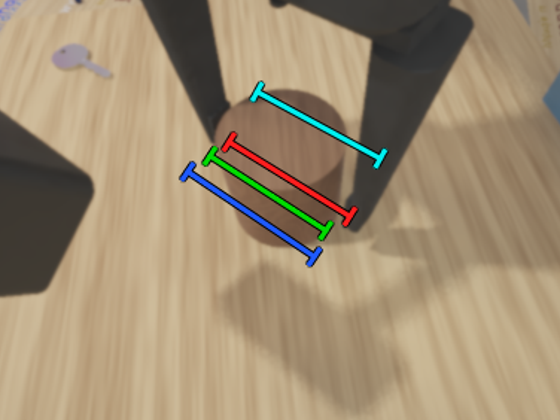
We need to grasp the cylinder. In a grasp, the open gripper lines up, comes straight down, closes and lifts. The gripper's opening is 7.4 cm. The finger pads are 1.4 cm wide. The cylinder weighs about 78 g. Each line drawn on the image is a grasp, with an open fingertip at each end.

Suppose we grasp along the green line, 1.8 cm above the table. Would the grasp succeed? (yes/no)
yes
